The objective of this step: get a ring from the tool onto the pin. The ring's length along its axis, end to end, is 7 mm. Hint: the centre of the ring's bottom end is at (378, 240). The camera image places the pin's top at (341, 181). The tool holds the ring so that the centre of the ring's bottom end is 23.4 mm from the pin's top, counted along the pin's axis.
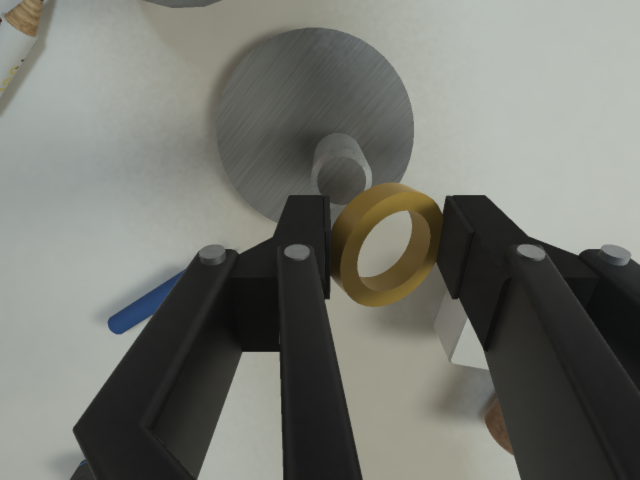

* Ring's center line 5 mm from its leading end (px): (389, 248)
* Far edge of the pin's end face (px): (347, 204)
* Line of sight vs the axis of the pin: 14°
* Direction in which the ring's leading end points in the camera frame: [-0.46, -0.42, 0.78]
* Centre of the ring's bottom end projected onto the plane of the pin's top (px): (368, 212)
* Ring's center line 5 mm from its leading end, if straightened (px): (380, 247)

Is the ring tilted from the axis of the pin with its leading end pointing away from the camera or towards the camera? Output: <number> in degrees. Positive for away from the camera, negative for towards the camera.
-14

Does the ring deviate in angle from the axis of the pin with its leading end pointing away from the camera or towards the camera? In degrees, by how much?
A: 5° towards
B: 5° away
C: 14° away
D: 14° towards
D

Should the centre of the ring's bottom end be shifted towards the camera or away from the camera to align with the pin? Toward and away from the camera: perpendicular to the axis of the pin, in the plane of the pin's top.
Towards

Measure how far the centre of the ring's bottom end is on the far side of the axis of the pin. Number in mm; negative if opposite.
12

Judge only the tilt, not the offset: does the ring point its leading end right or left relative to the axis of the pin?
Left

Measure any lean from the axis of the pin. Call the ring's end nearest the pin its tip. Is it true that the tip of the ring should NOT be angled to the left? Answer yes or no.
yes
